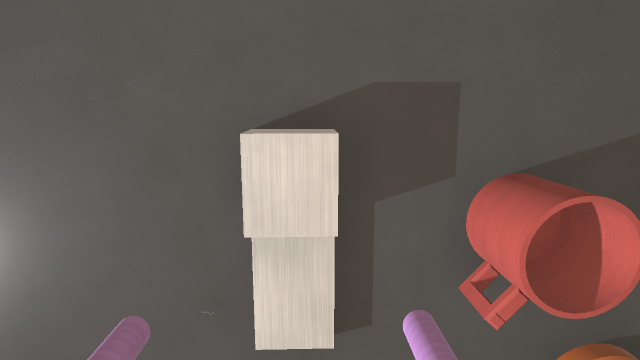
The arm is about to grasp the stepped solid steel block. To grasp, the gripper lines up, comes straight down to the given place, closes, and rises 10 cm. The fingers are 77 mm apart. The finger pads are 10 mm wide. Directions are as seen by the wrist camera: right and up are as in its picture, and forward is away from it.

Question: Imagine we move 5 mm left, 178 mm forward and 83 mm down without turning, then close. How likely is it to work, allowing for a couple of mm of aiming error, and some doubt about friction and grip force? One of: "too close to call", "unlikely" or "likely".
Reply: unlikely
